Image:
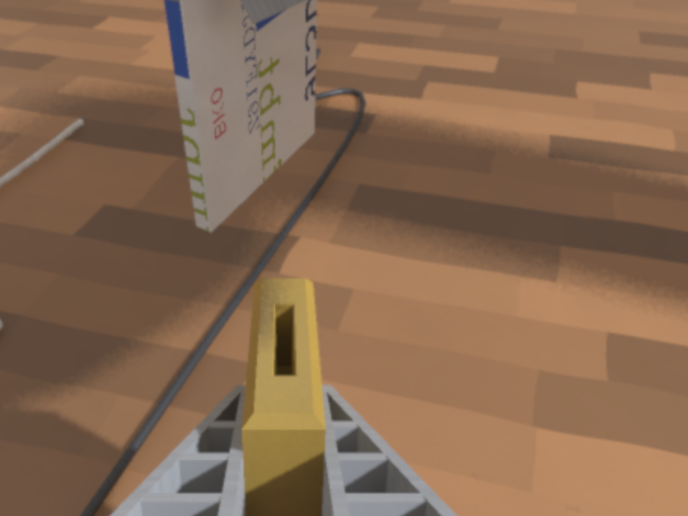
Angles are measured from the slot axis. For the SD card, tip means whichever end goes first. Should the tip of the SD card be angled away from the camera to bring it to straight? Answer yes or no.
no

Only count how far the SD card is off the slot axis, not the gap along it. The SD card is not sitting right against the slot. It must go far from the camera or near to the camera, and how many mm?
Far from the camera, by 12.7 mm.

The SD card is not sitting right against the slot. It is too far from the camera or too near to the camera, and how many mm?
Too near to the camera, by 12.7 mm.

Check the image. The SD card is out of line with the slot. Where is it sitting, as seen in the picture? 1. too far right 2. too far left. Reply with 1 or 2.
2

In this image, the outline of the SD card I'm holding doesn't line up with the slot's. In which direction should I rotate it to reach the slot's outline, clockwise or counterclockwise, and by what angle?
Counterclockwise, 31°.

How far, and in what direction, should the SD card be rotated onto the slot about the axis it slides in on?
31 degrees counterclockwise
